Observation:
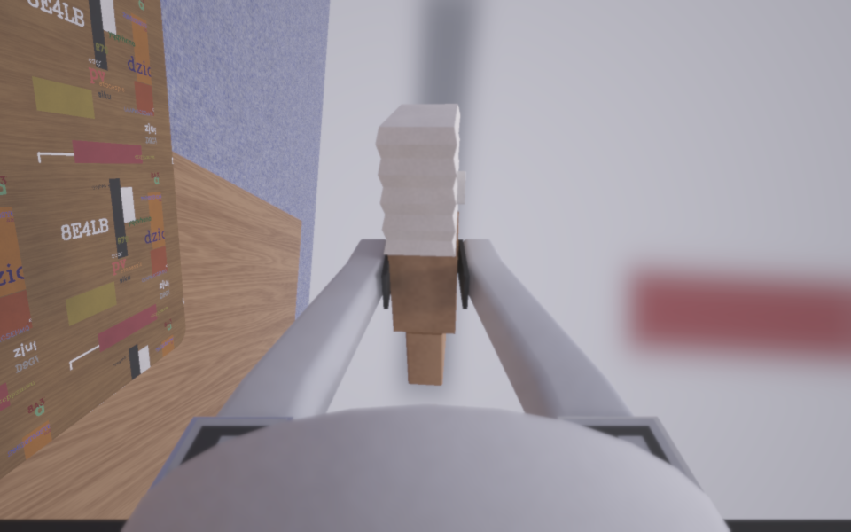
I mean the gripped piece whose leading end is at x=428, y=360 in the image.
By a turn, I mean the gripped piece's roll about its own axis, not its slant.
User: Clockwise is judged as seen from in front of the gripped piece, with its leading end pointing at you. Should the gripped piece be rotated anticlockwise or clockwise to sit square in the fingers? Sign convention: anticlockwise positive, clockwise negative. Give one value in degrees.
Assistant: -5
